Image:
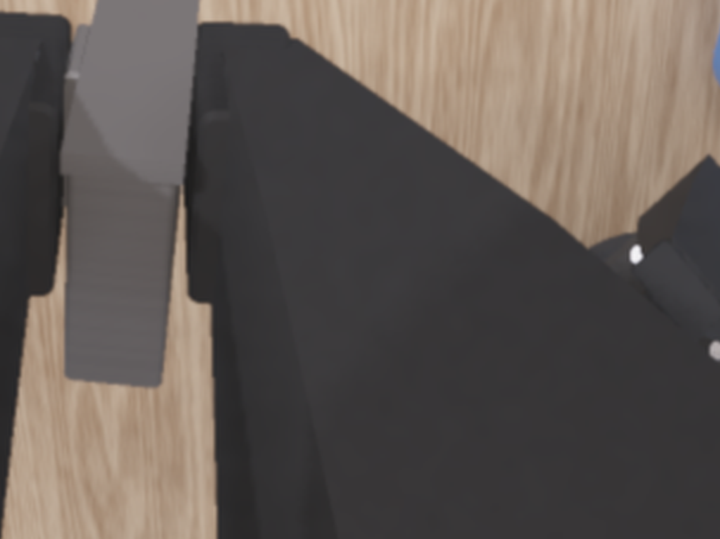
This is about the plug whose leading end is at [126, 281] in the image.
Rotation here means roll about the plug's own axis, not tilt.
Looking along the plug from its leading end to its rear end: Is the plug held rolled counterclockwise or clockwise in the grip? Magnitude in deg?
counterclockwise, 4.0°
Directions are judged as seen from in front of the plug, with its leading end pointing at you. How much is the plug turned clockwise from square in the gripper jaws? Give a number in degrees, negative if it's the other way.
-4.0
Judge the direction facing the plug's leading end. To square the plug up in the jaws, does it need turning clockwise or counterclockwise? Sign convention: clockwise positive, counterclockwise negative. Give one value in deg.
4.0
